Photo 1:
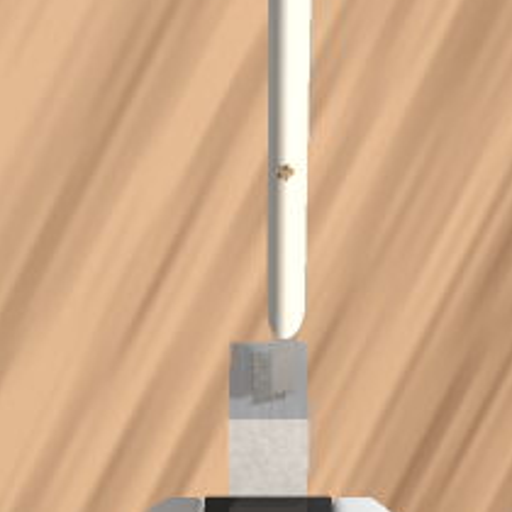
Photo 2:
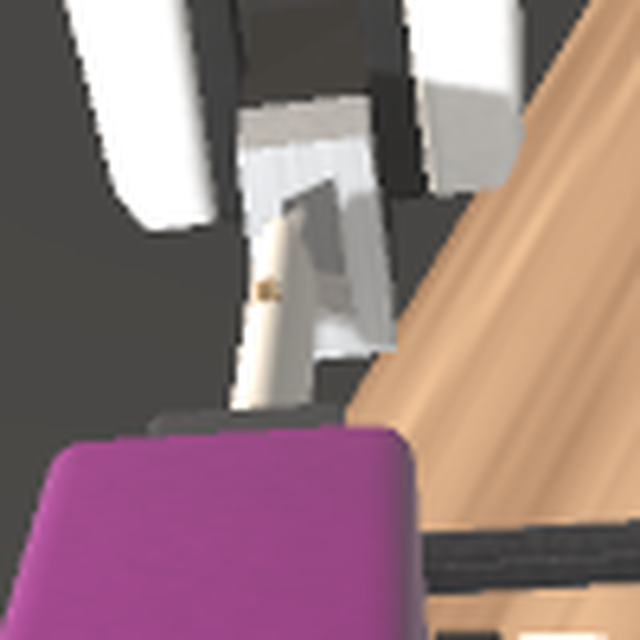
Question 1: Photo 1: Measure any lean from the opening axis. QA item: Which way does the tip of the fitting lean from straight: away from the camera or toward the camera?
The tip leans 3.8° away from the camera.
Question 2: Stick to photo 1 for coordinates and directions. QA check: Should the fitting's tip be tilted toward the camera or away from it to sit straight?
The tip should be tilted 3.8° toward the camera.
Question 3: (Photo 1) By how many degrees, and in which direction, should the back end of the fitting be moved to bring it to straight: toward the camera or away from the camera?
3.8°, away from the camera
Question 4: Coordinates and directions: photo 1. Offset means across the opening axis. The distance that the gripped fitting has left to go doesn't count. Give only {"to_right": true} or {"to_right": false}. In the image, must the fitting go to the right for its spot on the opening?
{"to_right": false}
